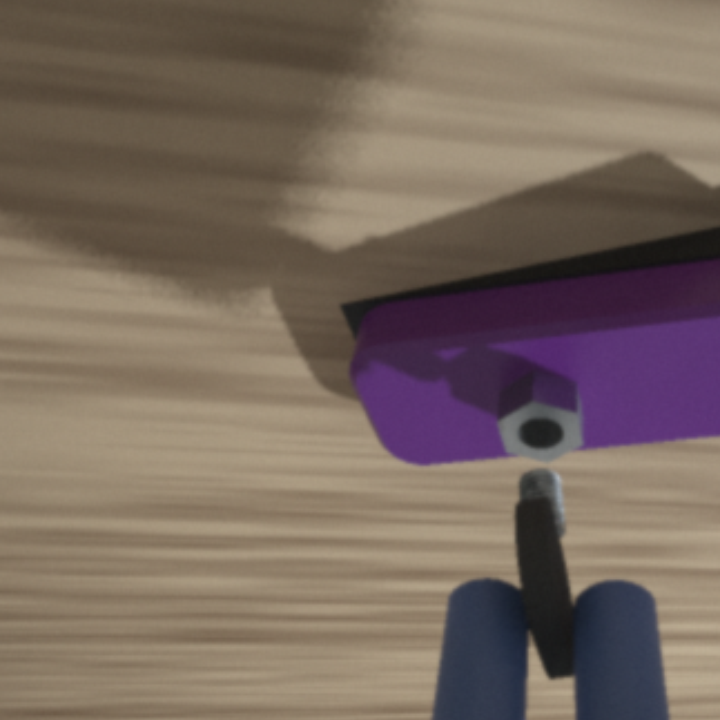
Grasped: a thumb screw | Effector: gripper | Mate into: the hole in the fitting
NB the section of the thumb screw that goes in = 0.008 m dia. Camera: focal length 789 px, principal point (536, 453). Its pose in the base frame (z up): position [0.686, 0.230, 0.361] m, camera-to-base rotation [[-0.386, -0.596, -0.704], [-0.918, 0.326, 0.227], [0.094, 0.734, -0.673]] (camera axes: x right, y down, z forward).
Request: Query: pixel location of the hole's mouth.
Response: (540, 433)
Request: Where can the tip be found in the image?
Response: (539, 480)
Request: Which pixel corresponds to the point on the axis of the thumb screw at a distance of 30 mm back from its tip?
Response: (551, 626)
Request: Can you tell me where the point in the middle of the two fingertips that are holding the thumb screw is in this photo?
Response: (551, 599)
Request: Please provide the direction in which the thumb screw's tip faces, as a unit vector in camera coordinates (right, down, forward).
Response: [-0.06, -0.75, 0.66]
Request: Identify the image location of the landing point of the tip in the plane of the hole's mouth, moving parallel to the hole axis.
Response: (540, 447)
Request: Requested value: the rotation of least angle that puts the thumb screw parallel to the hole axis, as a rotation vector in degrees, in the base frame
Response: [-4, 2, 0]
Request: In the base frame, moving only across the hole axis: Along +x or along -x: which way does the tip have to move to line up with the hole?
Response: +x
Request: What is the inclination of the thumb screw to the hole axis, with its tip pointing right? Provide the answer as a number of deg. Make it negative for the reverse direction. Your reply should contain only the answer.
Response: -5
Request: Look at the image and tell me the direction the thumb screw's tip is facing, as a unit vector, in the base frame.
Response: [0.01, -0.04, -1.00]
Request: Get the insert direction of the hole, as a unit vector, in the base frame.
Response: [-0.03, -0.11, -0.99]
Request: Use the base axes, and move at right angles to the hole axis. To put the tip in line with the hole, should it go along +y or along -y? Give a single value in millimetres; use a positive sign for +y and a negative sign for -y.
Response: -1.6
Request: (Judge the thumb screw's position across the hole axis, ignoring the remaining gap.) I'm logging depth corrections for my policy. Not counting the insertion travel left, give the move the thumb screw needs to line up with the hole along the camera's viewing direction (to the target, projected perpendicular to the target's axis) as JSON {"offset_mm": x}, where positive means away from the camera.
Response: {"offset_mm": -3.9}
